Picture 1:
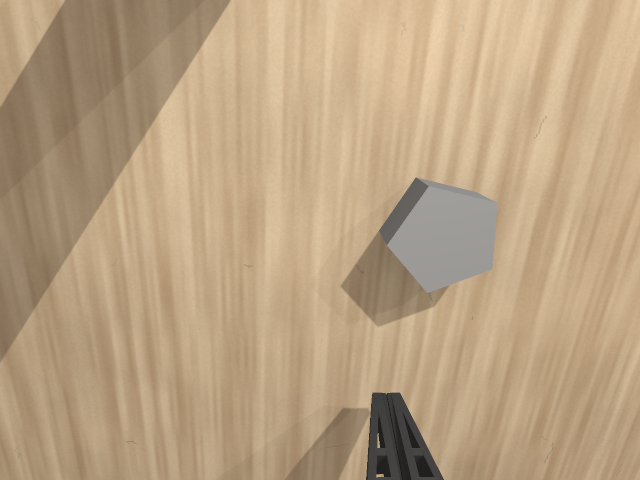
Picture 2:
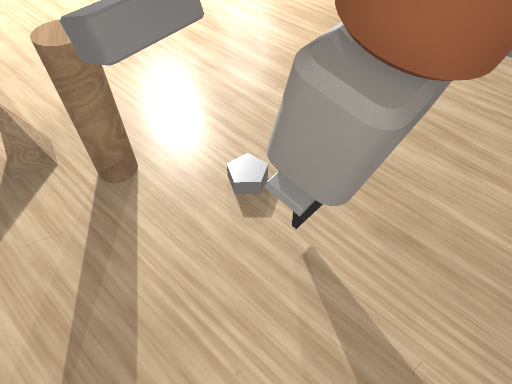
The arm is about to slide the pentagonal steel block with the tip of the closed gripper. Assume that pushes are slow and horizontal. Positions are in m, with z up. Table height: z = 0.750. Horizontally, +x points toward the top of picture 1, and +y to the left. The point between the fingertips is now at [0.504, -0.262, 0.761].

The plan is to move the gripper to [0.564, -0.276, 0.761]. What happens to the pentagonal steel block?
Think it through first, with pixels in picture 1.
The push goes from [385, 396] to [442, 237].
In picture 1, it goes mostly up.
The center of mass is at [438, 233]. Projected to the push's height, it's at [442, 236].
The push's line passes through the center of mass.
Pushing up, through the center of mass, slides it with almost no turn.
Answer: It slides along with almost no turn.
